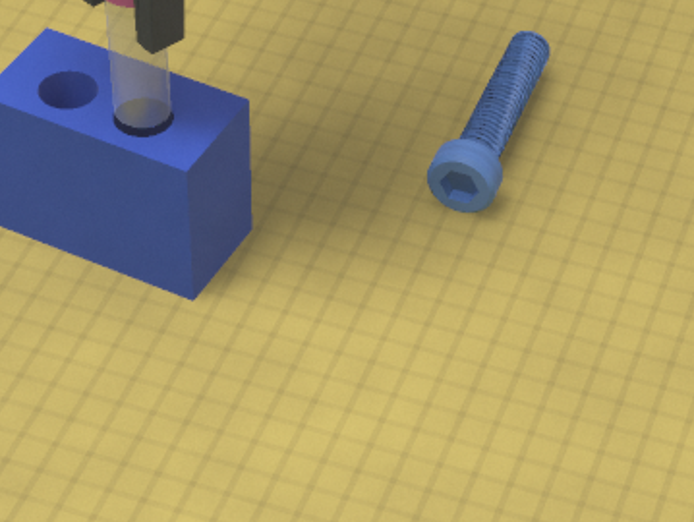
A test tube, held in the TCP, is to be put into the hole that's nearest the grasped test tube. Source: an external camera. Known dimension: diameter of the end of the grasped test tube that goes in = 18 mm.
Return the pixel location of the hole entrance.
[143, 117]

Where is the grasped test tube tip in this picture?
[142, 111]

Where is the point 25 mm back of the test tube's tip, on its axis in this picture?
[138, 47]

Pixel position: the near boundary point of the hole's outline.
[144, 137]

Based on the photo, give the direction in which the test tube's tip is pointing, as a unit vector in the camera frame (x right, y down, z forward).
[-0.04, 0.63, 0.78]

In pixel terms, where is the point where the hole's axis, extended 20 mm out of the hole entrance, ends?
[139, 66]

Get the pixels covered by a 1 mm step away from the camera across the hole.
2.0

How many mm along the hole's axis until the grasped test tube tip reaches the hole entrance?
2.1 mm

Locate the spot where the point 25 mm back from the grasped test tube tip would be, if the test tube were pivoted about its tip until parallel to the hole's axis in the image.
[138, 47]

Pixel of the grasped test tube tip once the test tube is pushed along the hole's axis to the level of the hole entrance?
[143, 117]

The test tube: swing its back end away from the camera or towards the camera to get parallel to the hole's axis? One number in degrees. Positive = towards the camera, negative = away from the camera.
0
